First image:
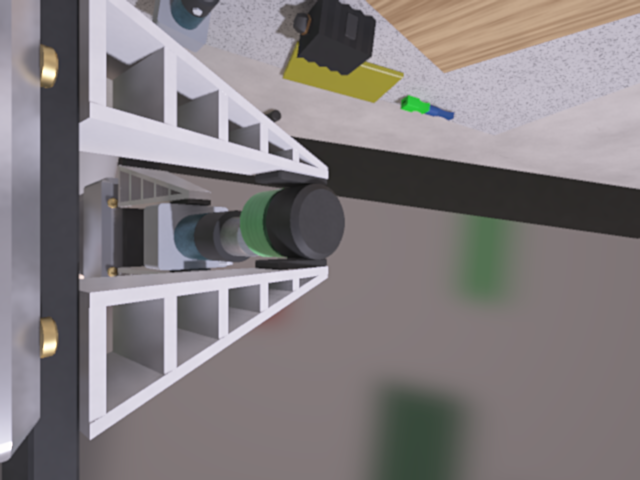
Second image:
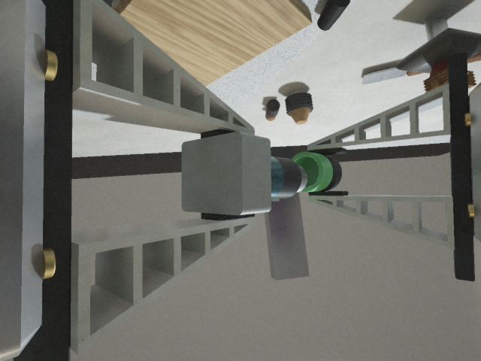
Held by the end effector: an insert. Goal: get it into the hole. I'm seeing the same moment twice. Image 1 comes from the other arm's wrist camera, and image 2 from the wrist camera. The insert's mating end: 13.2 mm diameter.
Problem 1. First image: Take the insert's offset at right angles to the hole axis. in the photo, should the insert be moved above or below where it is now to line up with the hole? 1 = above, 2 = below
1
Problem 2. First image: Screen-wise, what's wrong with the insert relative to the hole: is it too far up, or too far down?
It's too far down on the screen.
